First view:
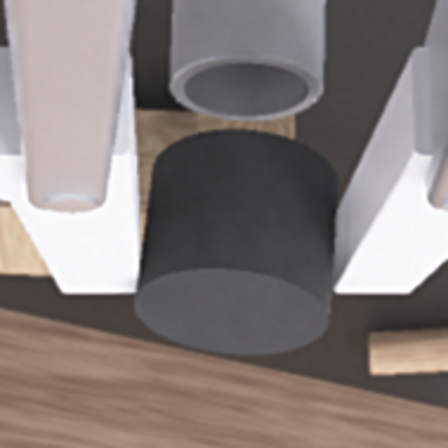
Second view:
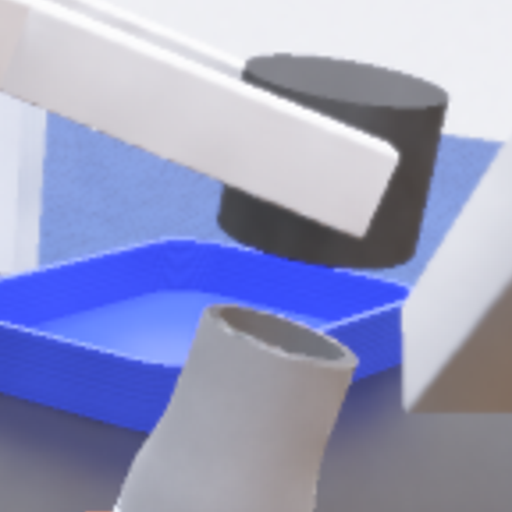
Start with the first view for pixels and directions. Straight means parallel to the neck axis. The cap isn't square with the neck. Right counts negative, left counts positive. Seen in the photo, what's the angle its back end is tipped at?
4.1°
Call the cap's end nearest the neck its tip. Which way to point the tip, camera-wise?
Toward the camera.
